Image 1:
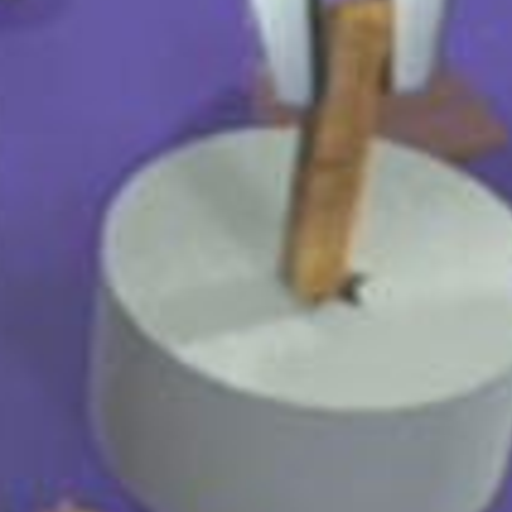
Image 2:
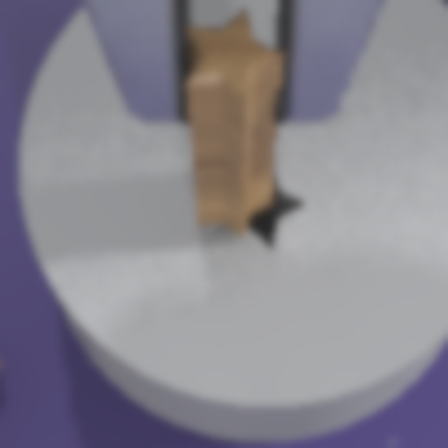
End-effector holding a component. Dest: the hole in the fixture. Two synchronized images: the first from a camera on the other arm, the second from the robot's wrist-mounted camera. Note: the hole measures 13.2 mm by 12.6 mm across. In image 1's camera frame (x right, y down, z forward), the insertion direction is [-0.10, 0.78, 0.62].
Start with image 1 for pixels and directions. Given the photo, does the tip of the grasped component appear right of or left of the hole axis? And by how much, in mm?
left, 3 mm
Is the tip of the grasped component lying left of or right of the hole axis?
left
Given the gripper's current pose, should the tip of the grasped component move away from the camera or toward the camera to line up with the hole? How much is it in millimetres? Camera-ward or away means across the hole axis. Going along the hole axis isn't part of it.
away, 2 mm
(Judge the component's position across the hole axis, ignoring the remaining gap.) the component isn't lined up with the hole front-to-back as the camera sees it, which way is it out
forward, toward the camera
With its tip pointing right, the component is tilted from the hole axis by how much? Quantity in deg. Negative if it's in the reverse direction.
0.0
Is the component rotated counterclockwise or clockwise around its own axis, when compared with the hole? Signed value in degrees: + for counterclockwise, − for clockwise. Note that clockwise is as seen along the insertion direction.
0.0
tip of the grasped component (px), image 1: [310, 286]
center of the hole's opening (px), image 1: [332, 282]
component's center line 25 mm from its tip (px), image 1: [333, 153]
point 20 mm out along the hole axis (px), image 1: [351, 178]
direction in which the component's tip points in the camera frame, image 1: [-0.10, 0.78, 0.62]
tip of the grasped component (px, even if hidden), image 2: [230, 204]
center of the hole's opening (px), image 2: [257, 203]
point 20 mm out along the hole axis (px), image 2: [259, 153]
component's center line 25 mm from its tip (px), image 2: [230, 140]
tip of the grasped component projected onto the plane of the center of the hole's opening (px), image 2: [230, 204]
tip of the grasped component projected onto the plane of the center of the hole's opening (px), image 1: [310, 286]
